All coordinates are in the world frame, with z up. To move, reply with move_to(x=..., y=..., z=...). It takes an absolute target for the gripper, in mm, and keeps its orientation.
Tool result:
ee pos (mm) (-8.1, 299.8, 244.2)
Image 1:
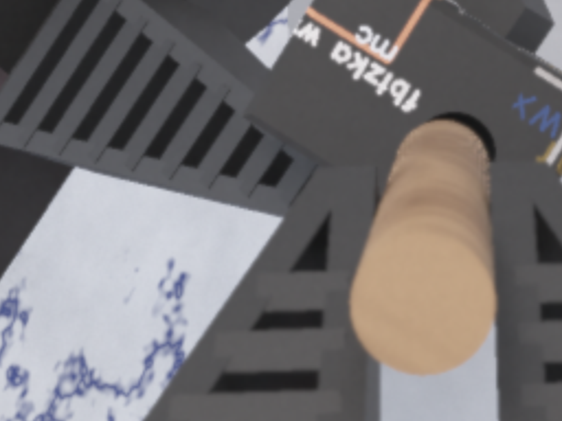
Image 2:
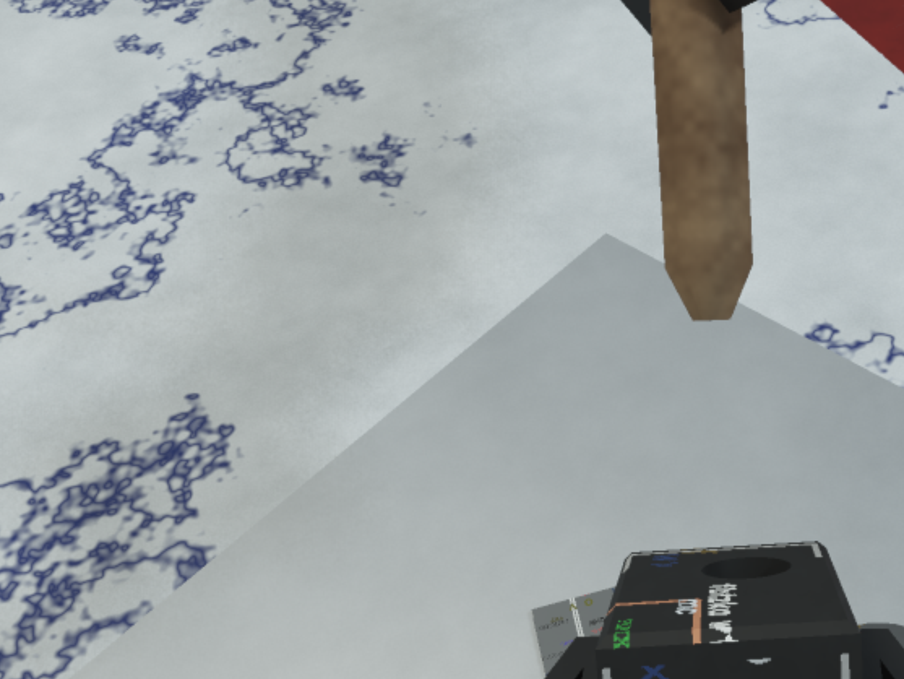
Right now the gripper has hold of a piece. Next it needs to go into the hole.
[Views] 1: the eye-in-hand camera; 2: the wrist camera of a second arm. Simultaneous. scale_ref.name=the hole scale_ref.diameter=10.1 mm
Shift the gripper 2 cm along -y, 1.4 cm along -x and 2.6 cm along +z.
move_to(x=-22.1, y=279.8, z=270.2)
